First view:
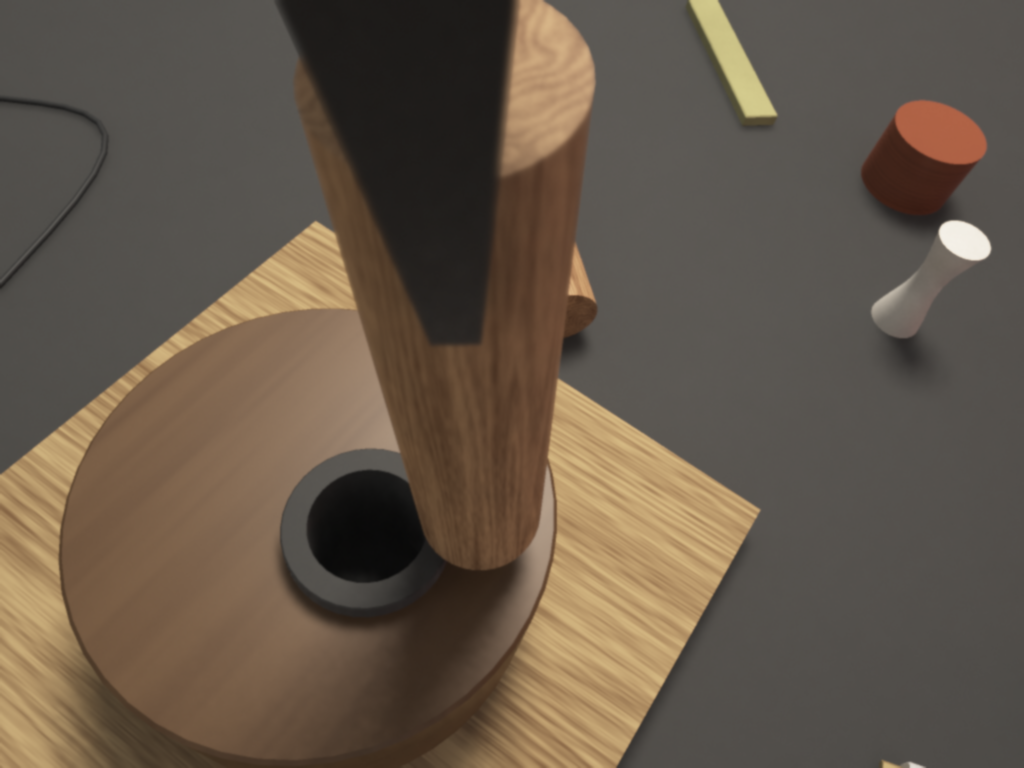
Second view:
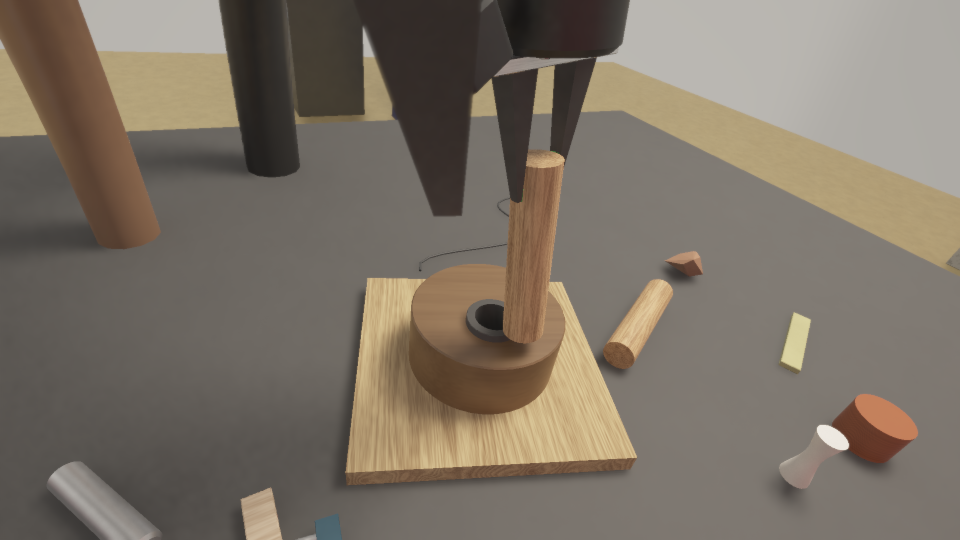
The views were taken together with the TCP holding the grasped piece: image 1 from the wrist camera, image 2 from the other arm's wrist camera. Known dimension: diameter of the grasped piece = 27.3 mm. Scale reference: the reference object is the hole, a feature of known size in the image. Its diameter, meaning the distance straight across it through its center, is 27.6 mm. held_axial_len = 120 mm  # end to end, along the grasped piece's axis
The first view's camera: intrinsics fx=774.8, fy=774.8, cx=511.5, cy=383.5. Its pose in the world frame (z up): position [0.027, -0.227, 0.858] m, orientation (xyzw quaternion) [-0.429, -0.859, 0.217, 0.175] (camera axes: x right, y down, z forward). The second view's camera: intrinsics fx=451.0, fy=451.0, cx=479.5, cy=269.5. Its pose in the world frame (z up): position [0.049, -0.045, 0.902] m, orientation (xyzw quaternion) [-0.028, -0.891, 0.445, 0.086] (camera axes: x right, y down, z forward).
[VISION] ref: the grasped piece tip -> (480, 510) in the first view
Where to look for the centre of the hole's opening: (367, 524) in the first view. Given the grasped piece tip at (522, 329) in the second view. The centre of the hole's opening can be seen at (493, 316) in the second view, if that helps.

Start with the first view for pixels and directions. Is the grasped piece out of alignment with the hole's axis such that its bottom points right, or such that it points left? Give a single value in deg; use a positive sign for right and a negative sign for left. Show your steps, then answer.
Bottom at (480, 510)
50 mm back along its center line: (472, 412)
If it were straight, that would be at (503, 398)
The difference has a component of 30.9 px left
At about 5.83 px/mm, that's 30.9 / 5.83 = 5.3 mm
Its top leans asin(5.3 / 50) = 6° that way, so its bottom points right
=> 6
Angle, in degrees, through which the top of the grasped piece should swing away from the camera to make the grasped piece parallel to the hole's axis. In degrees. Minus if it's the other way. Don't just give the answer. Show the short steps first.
Bottom at (480, 510)
50 mm back along its center line: (472, 412)
If it were straight, that would be at (503, 398)
The difference has a component of 14.1 px toward the camera
At about 5.06 px/mm, that's 14.1 / 5.06 = 2.8 mm
Its top leans asin(2.8 / 50) = 3° that way, so its bottom points away from the camera
=> 3
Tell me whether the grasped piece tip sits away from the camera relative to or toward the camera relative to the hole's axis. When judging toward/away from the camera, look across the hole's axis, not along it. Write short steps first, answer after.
The first view: bottom at (480, 510), hole at (367, 524)
The second view: bottom at (522, 329), hole at (493, 316)
Let g be the gap along the axis, d the offset away from the first view's camera, and s the offset to the right in the first view
s ≈ 25.4 mm
In the first view it looks -0.7 mm out along the axis: 0.37 g + 0.91 d - 0.17 s = -0.7
In the second view it looks -4.4 mm out along the axis: 0.75 g + 0.52 d - 0.41 s = -4.4
Solving: g = 7.3 mm, d = 1.0 mm
=> Away
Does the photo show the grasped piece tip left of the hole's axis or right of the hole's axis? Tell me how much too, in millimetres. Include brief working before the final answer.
Bottom at (480, 510), hole at (367, 524)
Gap along the axis ≈ 7.0 mm
Pushed straight in, it lands at (478, 522)
Its miss has a component of 110.2 px right
Scale that way ≈ 4.33 px/mm
Offset = 110.2 / 4.33 = 25.5 mm
=> 25.5 mm right
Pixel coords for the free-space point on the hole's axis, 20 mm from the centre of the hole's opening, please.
(363, 488)
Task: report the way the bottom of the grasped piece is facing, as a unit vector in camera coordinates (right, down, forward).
[-0.01, 0.48, 0.88]
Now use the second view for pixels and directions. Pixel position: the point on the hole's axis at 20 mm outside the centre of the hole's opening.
(498, 295)
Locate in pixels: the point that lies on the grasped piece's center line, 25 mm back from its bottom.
(525, 300)
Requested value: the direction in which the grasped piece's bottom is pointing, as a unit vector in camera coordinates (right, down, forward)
[-0.01, 0.83, 0.56]
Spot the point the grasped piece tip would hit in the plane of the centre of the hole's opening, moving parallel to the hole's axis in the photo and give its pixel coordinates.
(521, 336)
